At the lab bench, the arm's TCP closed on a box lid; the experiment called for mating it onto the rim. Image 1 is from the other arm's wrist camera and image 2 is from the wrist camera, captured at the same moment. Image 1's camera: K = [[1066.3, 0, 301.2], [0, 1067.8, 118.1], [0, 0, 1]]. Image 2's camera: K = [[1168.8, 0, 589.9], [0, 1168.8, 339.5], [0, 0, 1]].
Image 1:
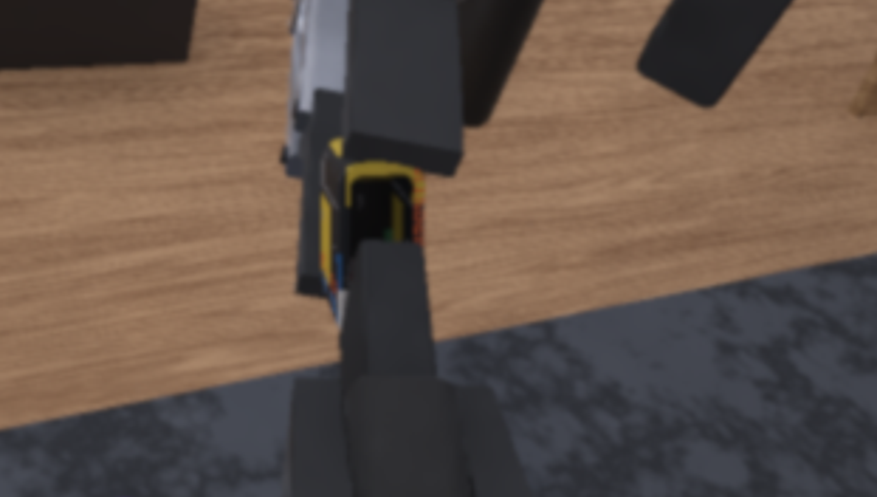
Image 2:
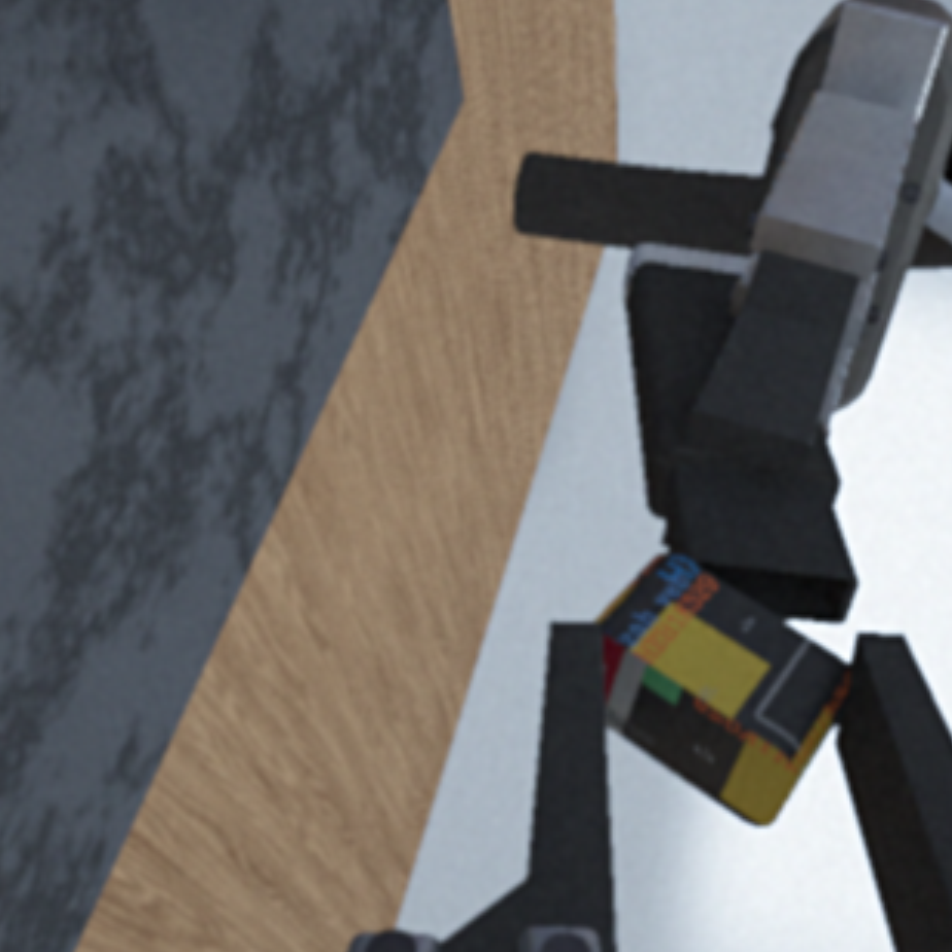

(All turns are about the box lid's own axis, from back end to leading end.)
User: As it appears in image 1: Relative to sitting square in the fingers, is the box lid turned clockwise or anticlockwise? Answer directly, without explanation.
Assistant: anticlockwise
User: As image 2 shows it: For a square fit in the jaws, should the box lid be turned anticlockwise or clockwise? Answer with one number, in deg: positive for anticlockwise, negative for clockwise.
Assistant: 10
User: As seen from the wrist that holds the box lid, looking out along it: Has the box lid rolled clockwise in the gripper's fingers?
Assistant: yes
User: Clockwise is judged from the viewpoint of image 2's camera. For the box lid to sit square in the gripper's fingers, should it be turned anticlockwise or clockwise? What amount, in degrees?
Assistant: 10° anticlockwise
